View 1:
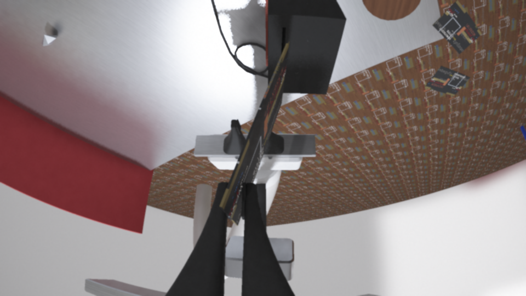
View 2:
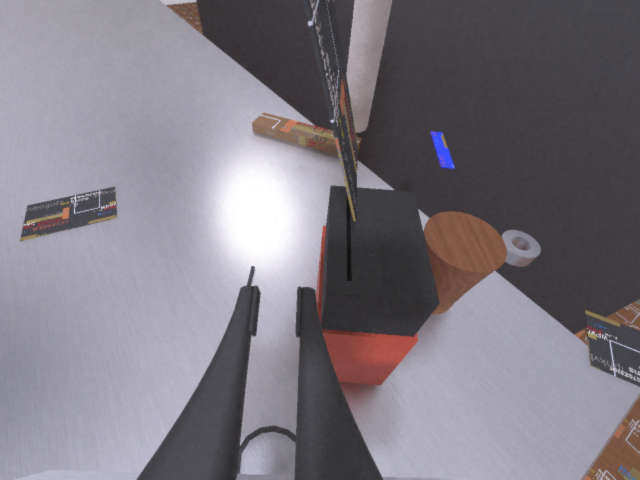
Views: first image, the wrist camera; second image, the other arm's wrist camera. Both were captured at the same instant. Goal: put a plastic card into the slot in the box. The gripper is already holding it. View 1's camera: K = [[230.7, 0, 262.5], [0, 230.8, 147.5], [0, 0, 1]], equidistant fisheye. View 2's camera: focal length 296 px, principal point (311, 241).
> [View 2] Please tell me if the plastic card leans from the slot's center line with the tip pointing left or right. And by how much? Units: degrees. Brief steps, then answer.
Tip at (356, 179)
50 mm back along its center line: (334, 62)
If it were straight, that would be at (380, 54)
The difference has a component of 43.8 px left
At about 3.1 px/mm, that's 43.8 / 3.1 = 14.1 mm
Its tail end leans asin(14.1 / 50) = 16° that way, so its tip points right
So: 16 degrees right
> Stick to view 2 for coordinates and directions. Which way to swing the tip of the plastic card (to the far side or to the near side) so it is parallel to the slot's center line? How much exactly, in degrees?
6 degrees to the near side
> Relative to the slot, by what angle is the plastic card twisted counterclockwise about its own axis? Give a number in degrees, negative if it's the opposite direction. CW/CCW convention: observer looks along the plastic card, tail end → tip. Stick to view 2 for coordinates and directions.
-2
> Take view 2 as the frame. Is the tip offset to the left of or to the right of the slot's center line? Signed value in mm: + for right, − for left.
-1.7
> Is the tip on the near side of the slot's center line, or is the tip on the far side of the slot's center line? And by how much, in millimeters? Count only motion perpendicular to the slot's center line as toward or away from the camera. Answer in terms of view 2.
9.5 mm to the far side
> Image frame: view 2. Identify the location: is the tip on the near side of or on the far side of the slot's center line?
Far side
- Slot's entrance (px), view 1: (282, 60)
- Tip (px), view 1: (284, 75)
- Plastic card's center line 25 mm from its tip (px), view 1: (272, 107)
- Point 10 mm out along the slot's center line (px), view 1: (282, 69)
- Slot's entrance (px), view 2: (348, 234)
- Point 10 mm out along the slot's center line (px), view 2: (351, 220)
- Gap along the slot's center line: 26.5 mm
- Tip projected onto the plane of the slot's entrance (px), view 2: (348, 220)
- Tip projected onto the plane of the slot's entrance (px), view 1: (282, 49)
